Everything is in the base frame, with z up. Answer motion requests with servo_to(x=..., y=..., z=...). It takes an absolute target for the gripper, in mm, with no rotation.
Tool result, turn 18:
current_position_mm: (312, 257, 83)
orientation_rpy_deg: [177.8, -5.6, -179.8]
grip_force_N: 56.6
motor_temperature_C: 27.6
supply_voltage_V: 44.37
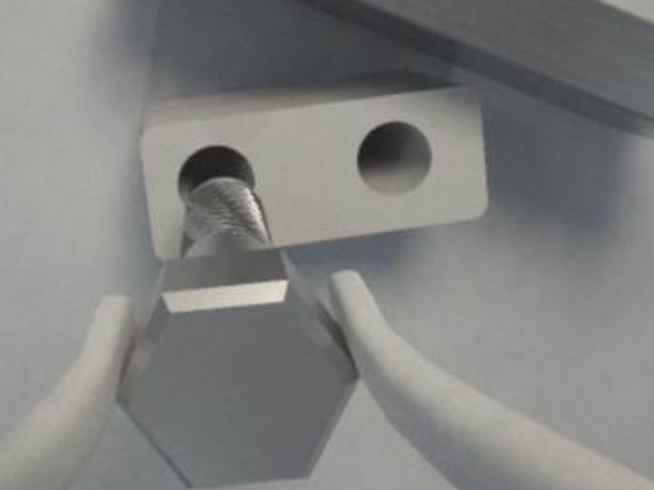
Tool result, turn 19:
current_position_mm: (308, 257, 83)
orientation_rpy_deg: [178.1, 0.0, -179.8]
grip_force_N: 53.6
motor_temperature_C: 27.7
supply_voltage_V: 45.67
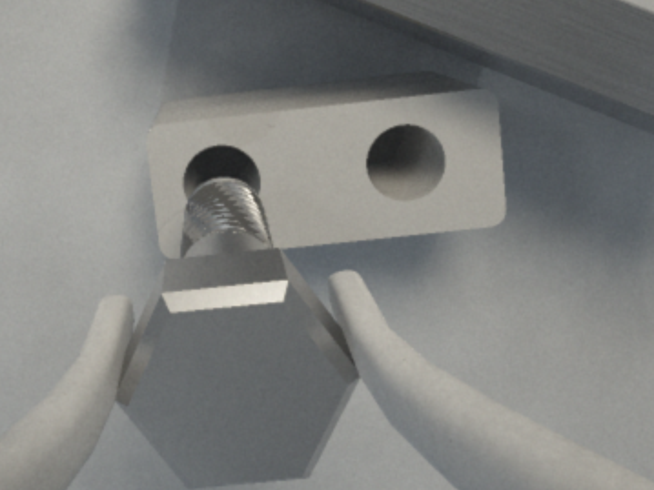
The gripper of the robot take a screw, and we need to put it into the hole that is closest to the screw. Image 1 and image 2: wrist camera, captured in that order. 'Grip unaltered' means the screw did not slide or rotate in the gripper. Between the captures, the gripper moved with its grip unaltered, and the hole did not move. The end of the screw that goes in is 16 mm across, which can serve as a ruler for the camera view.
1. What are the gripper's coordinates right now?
(308, 257, 83)
